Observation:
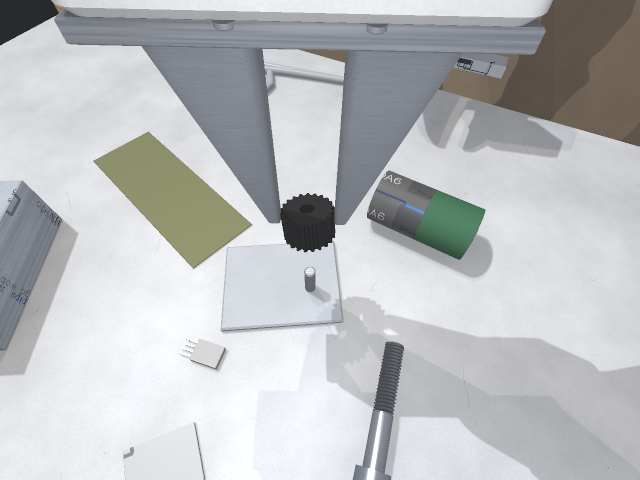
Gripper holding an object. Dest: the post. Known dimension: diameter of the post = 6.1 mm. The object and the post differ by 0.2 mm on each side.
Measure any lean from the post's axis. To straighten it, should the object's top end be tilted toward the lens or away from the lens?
Toward the lens, 14.6 degrees.
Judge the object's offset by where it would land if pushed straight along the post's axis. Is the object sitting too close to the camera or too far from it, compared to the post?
Too far
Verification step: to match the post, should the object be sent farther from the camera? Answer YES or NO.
NO
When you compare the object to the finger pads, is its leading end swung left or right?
Right
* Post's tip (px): [309, 271]
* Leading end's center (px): [309, 234]
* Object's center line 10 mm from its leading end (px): [307, 217]
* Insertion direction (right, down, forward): [-0.01, 0.54, 0.84]
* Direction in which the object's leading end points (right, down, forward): [0.06, 0.73, 0.68]
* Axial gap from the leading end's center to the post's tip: 3.26 cm
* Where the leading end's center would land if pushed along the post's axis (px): [310, 268]
